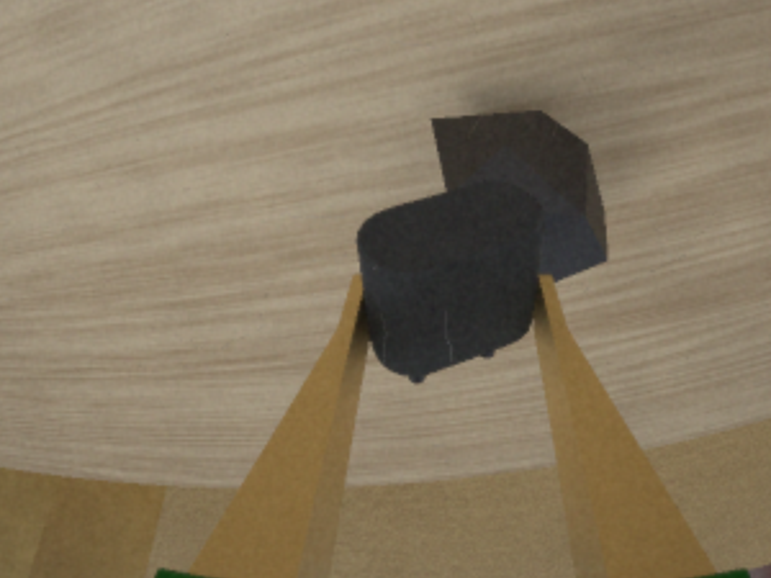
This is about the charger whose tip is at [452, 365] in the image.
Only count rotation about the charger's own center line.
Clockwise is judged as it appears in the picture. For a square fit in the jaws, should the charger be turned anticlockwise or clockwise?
clockwise
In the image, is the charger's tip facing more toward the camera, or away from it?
away
